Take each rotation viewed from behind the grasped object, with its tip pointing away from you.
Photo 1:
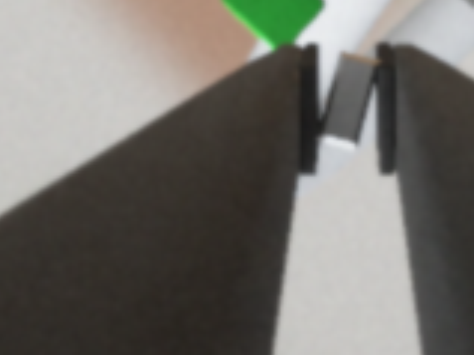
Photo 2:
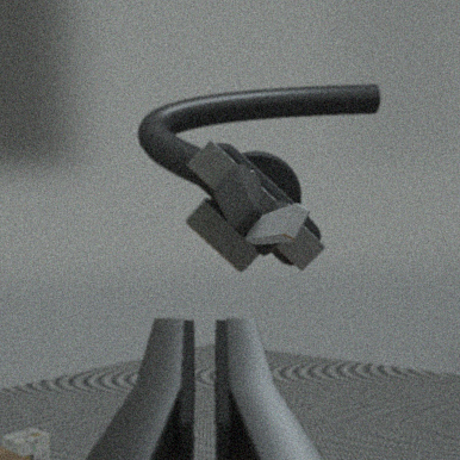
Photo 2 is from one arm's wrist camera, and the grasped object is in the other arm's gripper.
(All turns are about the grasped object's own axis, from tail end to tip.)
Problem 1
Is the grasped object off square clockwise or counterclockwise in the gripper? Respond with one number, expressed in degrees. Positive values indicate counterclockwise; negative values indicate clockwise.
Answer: -14.8
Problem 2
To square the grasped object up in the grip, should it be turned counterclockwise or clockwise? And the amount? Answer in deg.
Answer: counterclockwise, 14.8 deg
